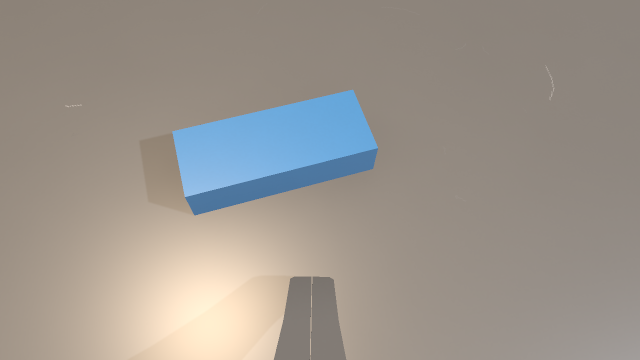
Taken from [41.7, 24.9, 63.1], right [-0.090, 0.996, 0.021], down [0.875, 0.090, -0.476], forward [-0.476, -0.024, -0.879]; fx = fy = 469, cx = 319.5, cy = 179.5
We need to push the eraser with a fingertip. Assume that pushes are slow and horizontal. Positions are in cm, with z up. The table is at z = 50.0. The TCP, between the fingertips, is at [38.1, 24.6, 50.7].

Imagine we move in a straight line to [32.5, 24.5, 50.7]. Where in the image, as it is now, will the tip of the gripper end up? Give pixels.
[324, 112]

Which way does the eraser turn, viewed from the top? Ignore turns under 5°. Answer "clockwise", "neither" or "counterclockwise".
counterclockwise
